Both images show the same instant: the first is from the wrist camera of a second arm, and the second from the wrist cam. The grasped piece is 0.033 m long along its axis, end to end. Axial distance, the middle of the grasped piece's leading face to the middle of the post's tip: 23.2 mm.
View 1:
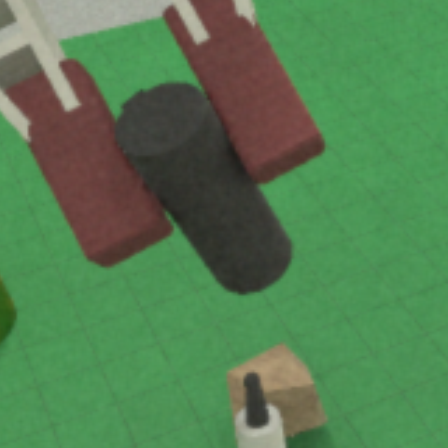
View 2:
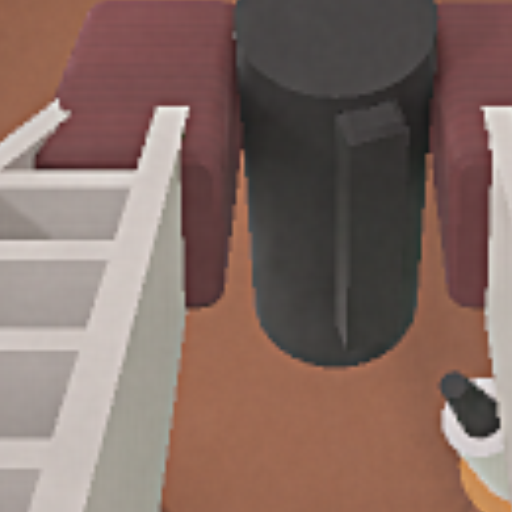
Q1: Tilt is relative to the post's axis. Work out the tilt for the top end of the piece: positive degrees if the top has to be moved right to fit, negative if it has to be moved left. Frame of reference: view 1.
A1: +16°
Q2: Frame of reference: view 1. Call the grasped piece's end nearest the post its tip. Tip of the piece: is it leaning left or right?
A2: Right.
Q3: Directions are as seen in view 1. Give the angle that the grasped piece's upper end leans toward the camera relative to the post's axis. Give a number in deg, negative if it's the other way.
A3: 13
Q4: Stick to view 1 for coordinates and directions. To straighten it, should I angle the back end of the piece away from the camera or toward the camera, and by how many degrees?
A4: Away from the camera, 13 degrees
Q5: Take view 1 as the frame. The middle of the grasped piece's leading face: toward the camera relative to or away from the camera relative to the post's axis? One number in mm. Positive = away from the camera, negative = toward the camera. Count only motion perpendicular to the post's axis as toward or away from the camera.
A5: 0.6
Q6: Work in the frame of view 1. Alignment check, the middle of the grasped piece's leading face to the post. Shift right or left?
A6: Left
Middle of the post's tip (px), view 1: (251, 377)
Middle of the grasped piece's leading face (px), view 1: (254, 260)
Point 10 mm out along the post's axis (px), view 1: (245, 331)
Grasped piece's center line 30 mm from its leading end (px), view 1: (170, 132)
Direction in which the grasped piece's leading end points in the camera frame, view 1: [0.23, 0.60, 0.77]
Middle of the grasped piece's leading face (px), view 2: (335, 297)
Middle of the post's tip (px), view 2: (453, 384)
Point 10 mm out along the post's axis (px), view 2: (420, 347)
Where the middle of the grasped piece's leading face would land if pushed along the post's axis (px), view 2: (421, 389)
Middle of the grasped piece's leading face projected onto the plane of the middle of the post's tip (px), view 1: (268, 371)
